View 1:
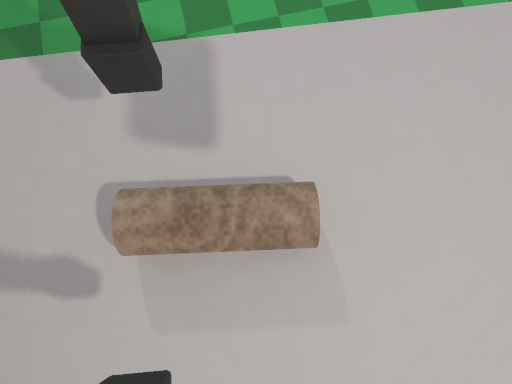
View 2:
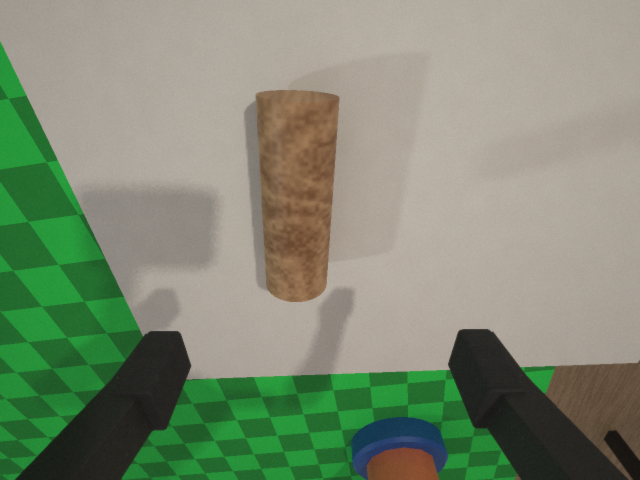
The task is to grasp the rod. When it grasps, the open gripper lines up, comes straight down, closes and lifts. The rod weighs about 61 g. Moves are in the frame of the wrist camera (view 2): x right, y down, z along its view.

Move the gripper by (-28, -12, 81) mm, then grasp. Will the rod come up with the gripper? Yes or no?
Yes
